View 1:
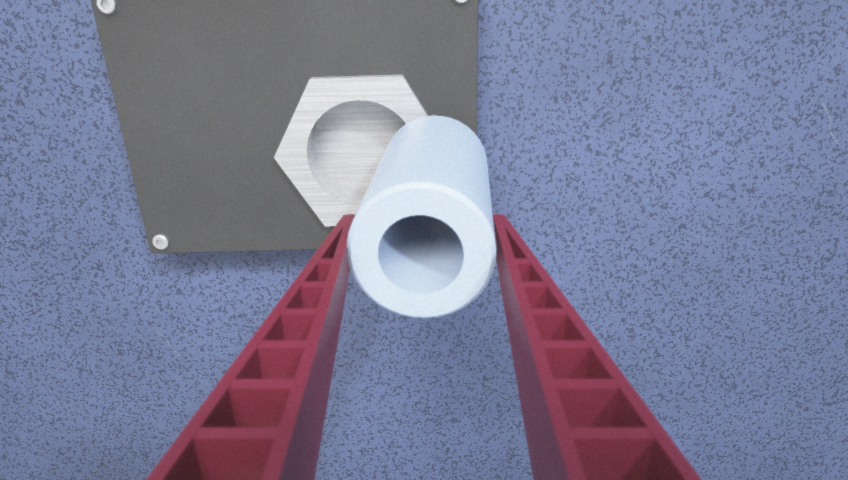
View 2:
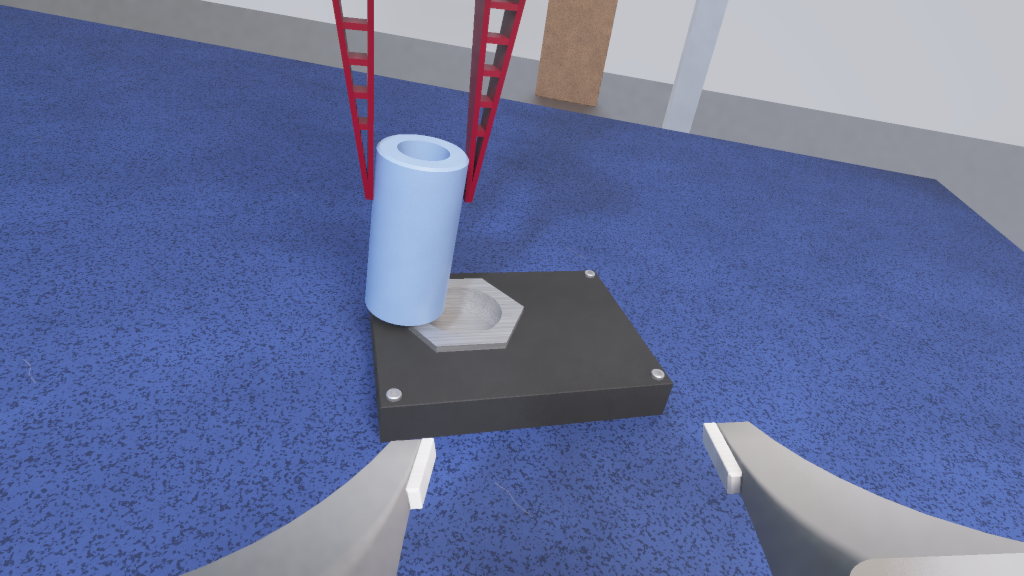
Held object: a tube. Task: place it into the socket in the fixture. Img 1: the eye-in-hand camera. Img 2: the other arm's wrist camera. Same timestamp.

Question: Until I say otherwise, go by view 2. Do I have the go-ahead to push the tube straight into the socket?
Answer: No. Swing the tube's tail end 4° left, pivoting on its tip. Move the tube 0.026 m right. Then slide it straight in.
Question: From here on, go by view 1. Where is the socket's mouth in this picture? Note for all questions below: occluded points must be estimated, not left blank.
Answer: (361,155)
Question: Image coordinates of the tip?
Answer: (435,167)
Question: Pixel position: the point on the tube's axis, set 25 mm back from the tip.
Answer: (431,190)
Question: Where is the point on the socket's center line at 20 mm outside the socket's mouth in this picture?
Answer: (356,173)
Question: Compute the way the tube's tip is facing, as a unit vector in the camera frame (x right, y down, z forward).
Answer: [0.06, -0.40, 0.92]
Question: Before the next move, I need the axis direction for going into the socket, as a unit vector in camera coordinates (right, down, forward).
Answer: [0.00, -0.42, 0.91]
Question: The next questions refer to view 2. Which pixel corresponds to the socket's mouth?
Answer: (461,309)
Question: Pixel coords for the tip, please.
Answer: (405,301)
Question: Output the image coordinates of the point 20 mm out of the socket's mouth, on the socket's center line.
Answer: (464,273)
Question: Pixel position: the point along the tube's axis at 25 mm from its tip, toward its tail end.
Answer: (410,256)
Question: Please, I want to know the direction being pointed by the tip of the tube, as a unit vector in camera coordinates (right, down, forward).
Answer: [-0.20, 0.82, 0.53]
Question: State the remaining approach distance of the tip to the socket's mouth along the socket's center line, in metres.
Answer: 0.002 m
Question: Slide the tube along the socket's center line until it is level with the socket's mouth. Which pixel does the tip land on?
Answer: (405,305)
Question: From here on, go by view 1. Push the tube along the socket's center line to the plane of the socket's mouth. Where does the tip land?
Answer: (435,165)
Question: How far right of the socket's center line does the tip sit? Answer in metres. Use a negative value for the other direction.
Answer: 0.026
